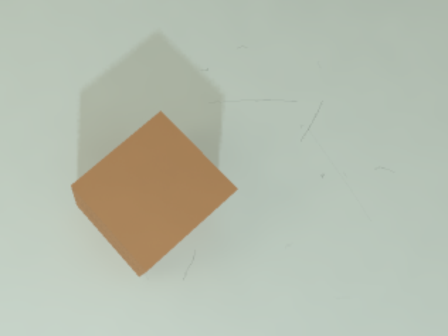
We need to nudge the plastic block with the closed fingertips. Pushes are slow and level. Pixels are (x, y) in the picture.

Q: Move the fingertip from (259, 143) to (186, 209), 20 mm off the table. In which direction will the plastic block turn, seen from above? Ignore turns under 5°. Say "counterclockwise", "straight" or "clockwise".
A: clockwise
